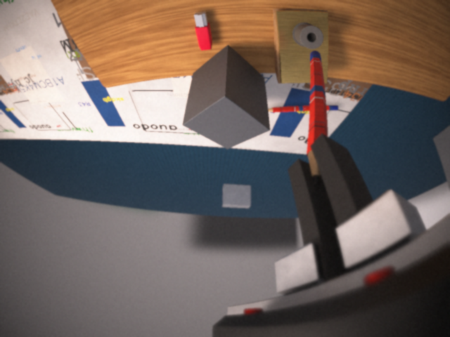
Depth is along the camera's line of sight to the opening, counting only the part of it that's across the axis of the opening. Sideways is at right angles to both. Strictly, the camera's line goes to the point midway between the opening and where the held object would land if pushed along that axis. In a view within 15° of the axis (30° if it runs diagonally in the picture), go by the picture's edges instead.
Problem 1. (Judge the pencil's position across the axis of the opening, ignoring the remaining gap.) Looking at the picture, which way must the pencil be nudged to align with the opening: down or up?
Up
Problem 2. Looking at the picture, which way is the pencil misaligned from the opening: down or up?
Down
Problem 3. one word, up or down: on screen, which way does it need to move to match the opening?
up
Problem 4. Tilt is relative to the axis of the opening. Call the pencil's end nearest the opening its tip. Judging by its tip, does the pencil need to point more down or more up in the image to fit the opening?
down
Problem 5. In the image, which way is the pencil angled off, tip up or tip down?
Tip up
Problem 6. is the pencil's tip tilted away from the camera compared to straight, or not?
yes
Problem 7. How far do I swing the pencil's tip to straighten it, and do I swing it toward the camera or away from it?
9°, toward the camera
